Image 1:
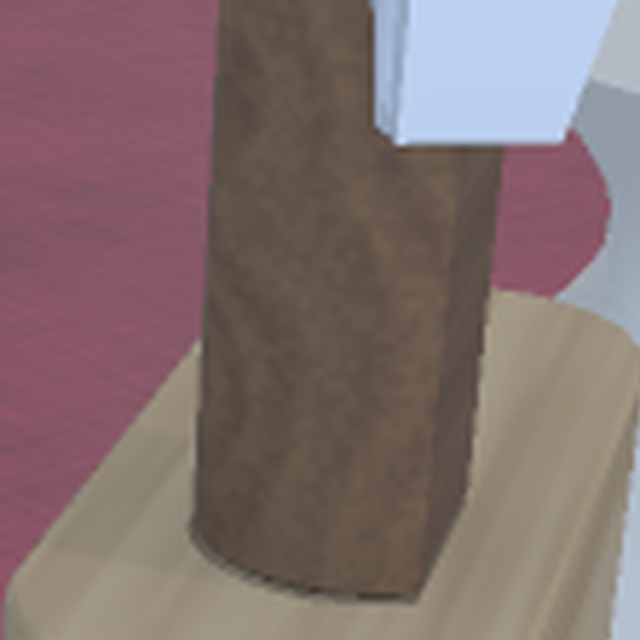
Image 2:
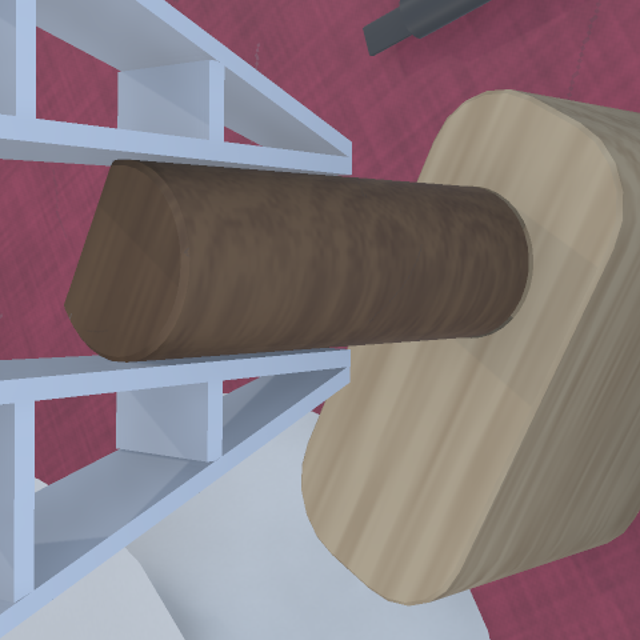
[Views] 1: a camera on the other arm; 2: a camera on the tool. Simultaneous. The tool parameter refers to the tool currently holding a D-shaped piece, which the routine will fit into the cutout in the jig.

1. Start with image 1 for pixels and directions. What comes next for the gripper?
It's lined up and straight, so push it straight in.
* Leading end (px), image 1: (353, 532)
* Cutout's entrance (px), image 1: (351, 535)
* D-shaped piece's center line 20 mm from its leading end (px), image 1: (382, 178)
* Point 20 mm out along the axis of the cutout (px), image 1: (380, 181)
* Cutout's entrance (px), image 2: (469, 262)
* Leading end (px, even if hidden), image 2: (468, 262)
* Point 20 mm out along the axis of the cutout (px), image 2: (362, 262)
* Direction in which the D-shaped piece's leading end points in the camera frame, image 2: [0.63, -0.01, 0.78]
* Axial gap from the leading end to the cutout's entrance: 0.2 mm
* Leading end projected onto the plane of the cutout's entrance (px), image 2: (468, 262)
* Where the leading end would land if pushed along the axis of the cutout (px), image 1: (352, 535)
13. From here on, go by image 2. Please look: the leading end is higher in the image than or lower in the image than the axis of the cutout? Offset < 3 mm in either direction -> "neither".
neither
